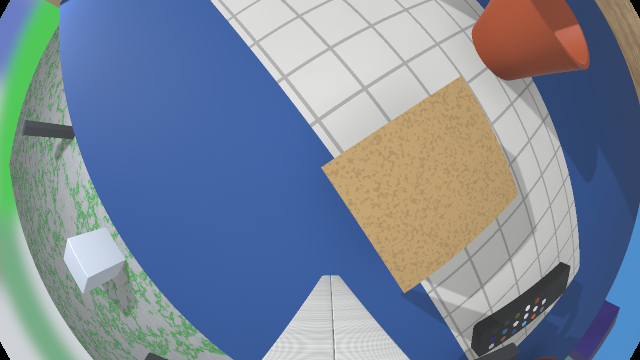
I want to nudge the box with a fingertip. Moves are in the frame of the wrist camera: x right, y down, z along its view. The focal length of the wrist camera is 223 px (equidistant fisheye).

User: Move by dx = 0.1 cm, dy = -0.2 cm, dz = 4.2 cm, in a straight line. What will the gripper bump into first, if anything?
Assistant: The table

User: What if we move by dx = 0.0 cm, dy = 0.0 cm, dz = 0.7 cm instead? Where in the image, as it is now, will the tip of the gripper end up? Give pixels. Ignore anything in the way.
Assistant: (330, 272)

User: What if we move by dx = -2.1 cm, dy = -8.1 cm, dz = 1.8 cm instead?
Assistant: (295, 134)

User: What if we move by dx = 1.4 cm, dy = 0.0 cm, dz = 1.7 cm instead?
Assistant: (351, 266)

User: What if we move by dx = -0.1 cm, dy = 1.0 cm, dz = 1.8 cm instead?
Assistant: (327, 280)
